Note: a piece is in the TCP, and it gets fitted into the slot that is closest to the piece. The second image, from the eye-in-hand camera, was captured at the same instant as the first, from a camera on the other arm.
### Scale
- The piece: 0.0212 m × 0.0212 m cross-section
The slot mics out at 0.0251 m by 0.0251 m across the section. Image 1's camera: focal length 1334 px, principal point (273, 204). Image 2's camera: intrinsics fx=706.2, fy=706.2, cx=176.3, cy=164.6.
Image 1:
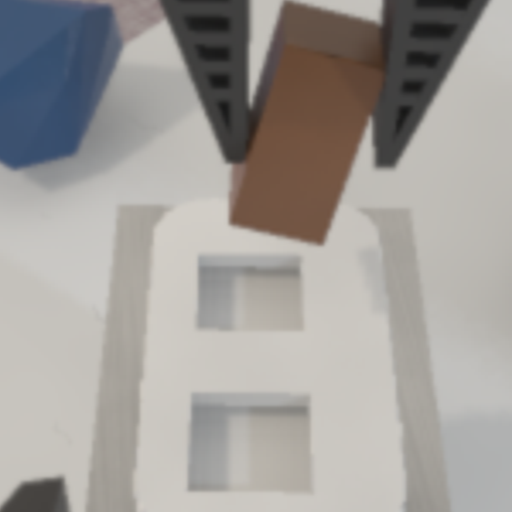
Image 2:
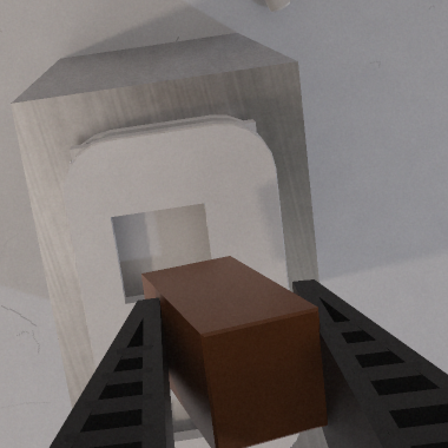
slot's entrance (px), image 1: (250, 291)
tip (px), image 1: (275, 209)
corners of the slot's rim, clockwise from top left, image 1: (198, 253), (301, 255), (305, 331), (195, 330)
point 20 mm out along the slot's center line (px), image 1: (252, 229)
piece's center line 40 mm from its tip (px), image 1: (327, 54)
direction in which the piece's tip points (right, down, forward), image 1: [-0.27, 0.80, 0.54]
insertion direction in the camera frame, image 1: [-0.03, 0.74, 0.67]
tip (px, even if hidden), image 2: (191, 308)
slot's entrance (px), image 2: (164, 254)
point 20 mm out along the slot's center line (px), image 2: (167, 284)
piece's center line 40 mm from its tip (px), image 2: (257, 370)
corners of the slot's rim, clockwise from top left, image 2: (110, 217), (204, 203), (216, 290), (125, 304)
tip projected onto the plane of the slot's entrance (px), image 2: (184, 261)
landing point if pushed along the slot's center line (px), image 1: (271, 300)
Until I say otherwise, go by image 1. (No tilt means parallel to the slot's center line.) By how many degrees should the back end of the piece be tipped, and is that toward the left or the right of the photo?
14°, toward the left.
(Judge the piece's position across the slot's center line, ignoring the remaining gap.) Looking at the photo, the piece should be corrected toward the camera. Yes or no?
No
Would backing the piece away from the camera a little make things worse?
No
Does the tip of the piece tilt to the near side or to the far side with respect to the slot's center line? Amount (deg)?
near side, 8°
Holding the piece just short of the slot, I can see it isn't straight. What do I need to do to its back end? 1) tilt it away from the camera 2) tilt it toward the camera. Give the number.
2
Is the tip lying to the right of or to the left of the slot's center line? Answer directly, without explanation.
right
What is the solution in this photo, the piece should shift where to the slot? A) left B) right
A
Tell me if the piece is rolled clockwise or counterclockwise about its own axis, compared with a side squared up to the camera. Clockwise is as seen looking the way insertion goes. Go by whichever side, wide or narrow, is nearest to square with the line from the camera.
counterclockwise
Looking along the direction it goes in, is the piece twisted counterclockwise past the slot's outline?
No.
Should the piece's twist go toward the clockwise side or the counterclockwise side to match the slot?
counterclockwise
